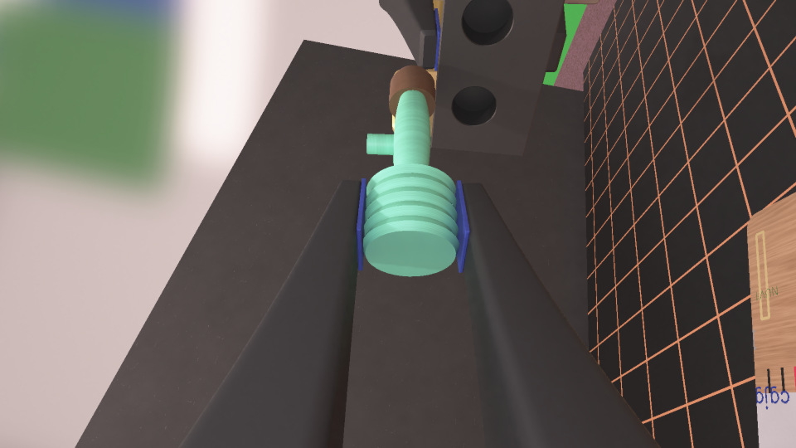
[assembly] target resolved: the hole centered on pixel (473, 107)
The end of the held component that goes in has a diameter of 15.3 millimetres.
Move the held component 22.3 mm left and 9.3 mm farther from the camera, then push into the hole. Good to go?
Not yet. That move goes the wrong way. Swing the held component's tail end 5.6 degrees left and 10.8 degrees closer to the camera, pivoting on its leading end. Move the held component 22.3 mm right and 9.3 mm farther from the camera. Then push it straight in.
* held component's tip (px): (412, 80)
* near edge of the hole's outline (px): (477, 87)
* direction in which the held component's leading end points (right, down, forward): [0.03, -0.83, 0.56]
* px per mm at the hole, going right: 2.8
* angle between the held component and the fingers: 15.4 degrees
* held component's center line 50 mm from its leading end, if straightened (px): (393, 170)
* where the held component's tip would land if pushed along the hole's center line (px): (413, 77)
